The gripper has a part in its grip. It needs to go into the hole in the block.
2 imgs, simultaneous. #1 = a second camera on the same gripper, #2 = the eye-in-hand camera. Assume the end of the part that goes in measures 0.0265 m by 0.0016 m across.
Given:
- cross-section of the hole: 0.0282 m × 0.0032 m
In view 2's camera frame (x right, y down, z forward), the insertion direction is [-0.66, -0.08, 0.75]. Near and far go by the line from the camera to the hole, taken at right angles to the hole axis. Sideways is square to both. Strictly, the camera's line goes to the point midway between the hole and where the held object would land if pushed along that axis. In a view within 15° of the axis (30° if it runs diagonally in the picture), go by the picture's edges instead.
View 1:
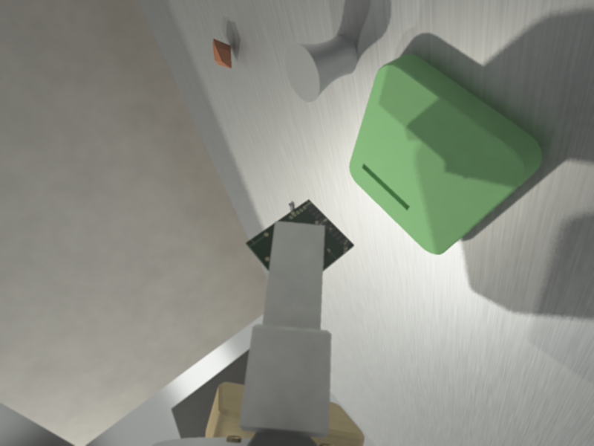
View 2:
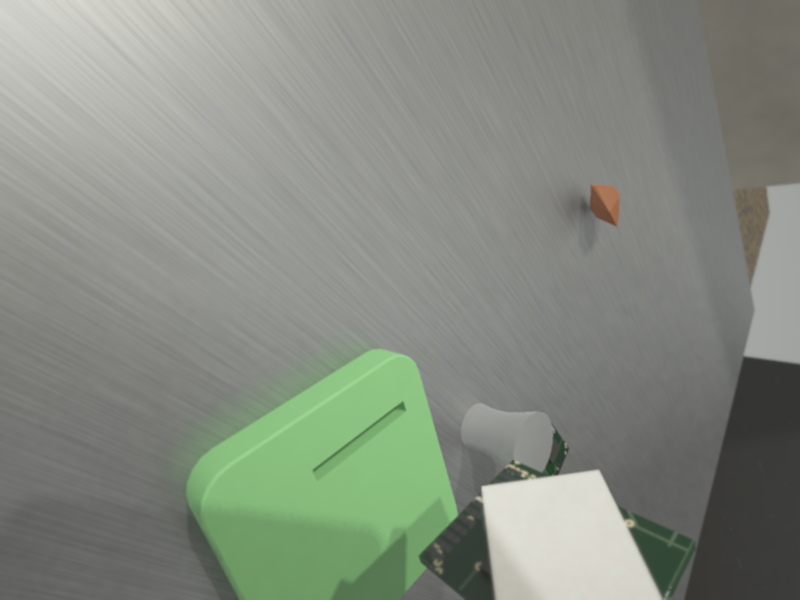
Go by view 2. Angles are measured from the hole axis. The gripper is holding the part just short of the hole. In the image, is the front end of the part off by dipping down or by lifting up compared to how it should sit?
up
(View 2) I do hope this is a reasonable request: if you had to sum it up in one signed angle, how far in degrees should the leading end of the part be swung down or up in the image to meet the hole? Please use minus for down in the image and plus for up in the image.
-1.8°
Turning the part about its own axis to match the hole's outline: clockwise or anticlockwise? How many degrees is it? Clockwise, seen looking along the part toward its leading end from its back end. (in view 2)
0.0 degrees
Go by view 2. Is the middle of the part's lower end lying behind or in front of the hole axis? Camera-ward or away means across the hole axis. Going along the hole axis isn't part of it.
behind
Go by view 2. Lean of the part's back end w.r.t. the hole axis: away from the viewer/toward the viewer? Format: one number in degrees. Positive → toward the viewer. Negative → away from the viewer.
1.7
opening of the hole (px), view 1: [384, 186]
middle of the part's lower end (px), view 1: [330, 222]
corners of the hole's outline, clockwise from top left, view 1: [363, 163], [409, 206], [407, 210], [361, 167]
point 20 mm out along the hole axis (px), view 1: [351, 209]
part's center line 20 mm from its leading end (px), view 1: [291, 251]
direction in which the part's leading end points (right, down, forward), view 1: [0.76, -0.55, 0.34]
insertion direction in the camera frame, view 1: [0.79, -0.51, 0.33]
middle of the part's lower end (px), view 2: [470, 505]
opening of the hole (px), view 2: [363, 438]
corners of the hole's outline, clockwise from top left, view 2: [312, 470], [403, 400], [406, 411], [316, 481]
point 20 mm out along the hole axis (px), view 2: [422, 469]
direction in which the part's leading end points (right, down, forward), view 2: [-0.63, -0.08, 0.77]
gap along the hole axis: 32.1 mm
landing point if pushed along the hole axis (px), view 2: [364, 447]
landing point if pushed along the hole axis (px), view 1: [387, 183]
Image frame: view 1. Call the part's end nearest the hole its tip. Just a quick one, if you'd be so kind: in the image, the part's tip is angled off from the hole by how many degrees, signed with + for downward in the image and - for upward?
-2.5°
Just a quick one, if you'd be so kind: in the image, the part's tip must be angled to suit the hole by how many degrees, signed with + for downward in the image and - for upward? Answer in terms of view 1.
+2.5°
